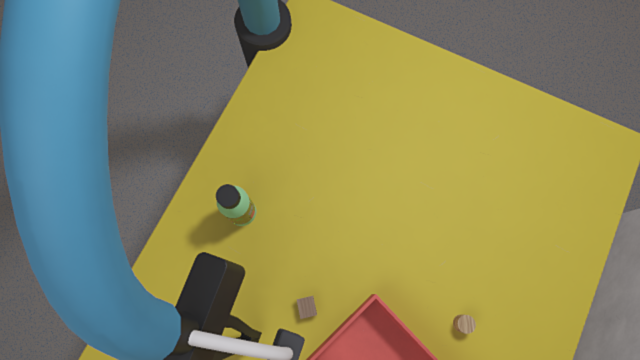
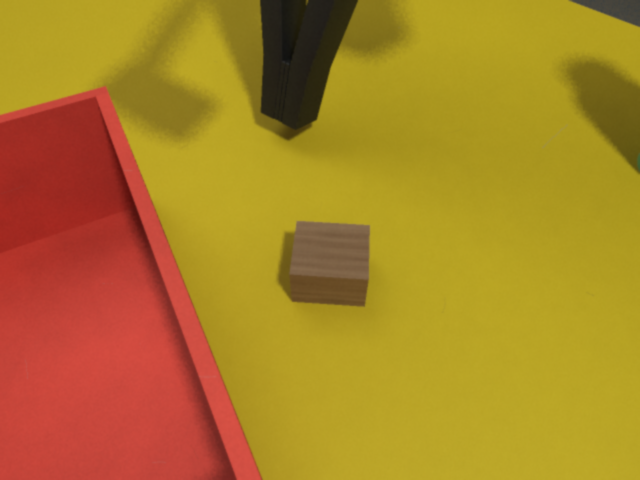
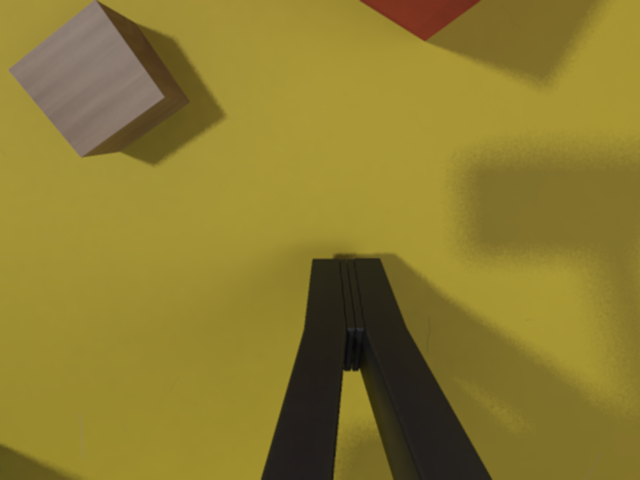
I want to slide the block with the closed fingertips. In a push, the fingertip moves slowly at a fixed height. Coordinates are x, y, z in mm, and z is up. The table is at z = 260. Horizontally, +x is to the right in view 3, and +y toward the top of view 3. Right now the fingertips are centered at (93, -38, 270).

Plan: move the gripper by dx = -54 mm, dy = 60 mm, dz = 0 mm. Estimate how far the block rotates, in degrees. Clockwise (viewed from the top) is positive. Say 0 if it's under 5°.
-57
